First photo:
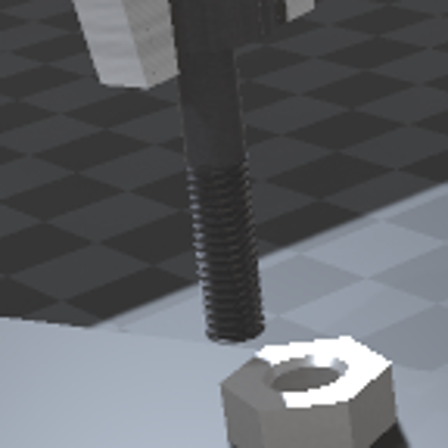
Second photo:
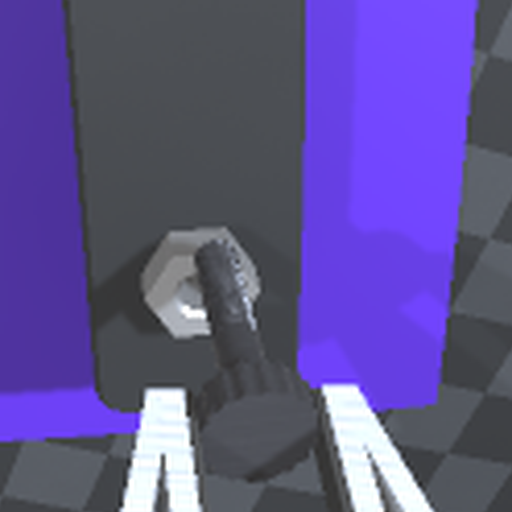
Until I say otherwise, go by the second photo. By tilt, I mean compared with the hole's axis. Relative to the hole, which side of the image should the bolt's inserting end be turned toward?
Right
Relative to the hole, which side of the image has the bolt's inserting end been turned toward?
Left
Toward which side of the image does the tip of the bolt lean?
Left
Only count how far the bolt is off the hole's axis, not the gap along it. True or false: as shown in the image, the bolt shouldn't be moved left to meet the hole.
False
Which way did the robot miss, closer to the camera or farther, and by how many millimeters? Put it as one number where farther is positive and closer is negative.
-8.3 mm
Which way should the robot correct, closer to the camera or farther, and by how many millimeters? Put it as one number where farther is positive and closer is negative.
+8.3 mm
